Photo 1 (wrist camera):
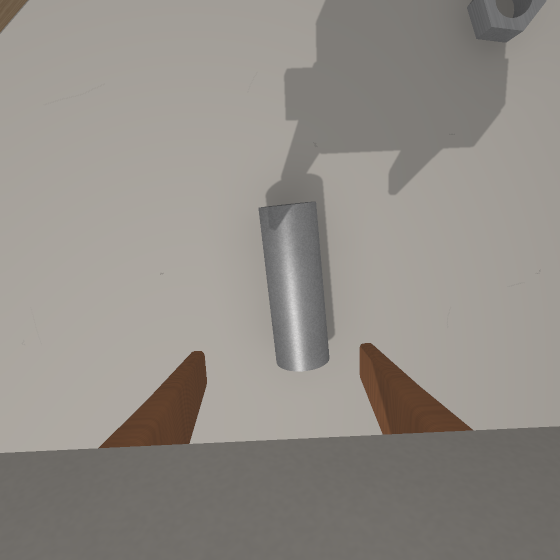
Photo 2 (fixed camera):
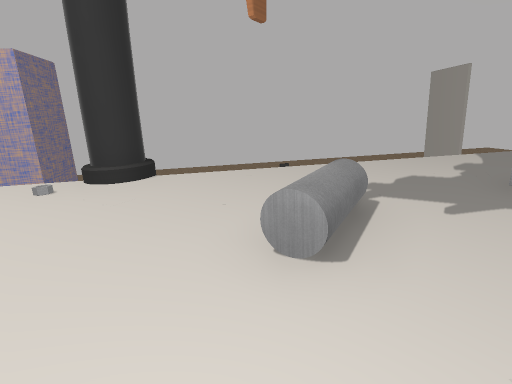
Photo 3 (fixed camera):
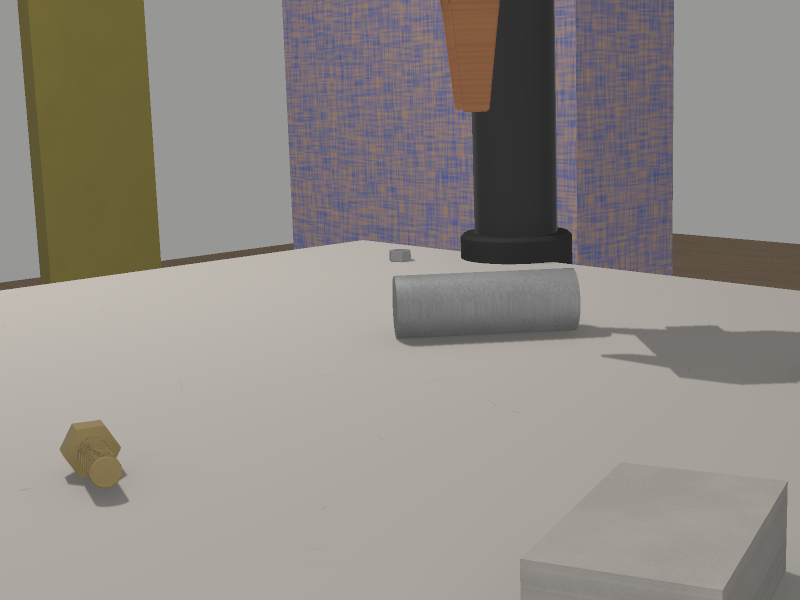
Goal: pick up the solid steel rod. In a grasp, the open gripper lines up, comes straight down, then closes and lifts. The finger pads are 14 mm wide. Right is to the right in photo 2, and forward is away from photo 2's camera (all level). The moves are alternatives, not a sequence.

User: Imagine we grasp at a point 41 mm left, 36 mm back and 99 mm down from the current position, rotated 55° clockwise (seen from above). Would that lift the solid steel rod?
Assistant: No

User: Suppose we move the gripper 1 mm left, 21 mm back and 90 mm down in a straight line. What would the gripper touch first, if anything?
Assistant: Nothing

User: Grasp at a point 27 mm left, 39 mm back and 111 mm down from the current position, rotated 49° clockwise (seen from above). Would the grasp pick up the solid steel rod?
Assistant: No

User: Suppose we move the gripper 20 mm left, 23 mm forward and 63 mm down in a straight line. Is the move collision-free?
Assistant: Yes.

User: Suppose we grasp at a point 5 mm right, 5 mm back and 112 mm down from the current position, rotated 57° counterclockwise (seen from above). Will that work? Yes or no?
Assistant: No

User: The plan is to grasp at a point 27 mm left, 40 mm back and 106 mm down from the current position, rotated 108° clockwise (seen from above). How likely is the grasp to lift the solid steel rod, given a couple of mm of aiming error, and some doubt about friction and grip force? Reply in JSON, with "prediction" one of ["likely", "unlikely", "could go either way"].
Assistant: {"prediction": "unlikely"}

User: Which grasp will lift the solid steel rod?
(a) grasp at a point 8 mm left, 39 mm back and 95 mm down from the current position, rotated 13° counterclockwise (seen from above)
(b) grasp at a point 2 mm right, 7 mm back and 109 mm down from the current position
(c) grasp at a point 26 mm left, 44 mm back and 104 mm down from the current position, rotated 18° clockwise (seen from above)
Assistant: (b)

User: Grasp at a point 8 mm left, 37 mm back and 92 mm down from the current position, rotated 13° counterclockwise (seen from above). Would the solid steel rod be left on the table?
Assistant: Yes.

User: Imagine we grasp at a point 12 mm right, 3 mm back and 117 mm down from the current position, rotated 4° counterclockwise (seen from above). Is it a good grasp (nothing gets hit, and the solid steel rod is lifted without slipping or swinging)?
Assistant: Yes
